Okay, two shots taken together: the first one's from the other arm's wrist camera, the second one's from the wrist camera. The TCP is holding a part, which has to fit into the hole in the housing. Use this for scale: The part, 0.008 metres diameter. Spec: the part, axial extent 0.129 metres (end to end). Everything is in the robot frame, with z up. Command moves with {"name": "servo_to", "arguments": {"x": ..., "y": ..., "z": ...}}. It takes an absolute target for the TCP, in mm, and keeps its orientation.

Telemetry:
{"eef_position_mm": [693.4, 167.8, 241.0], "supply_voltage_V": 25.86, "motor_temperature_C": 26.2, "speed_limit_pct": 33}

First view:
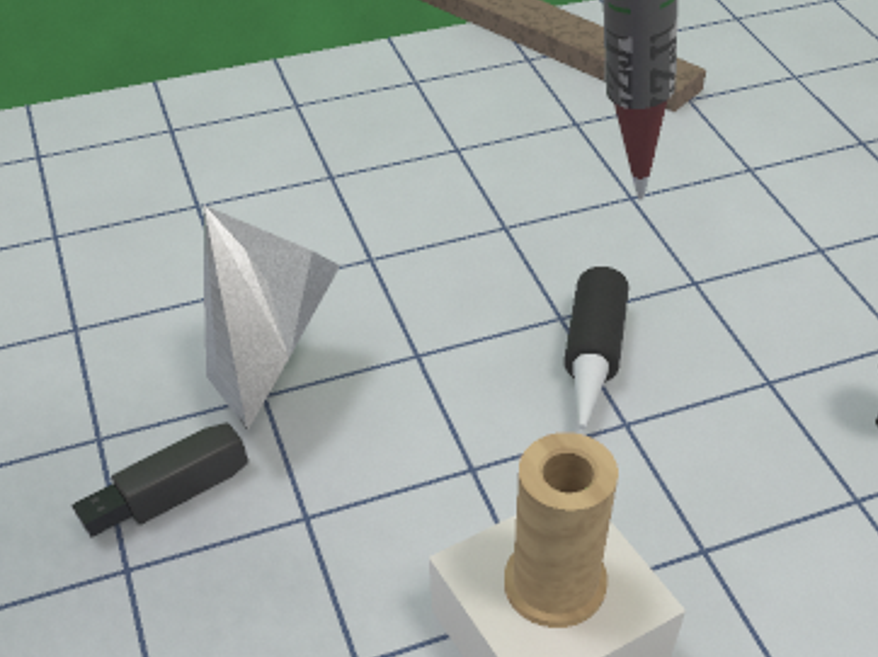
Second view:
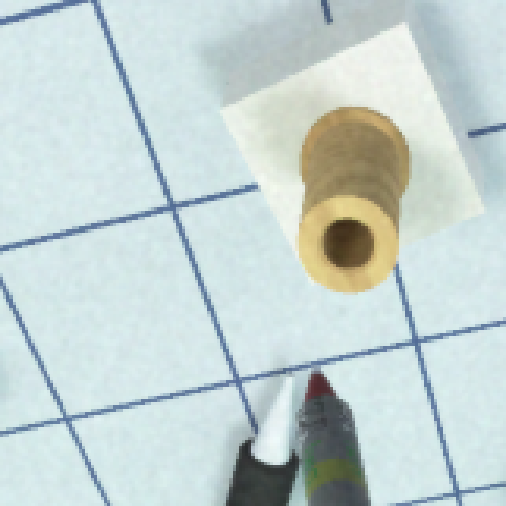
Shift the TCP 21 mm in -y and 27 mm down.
{"name": "servo_to", "arguments": {"x": 693.4, "y": 146.8, "z": 214.0}}
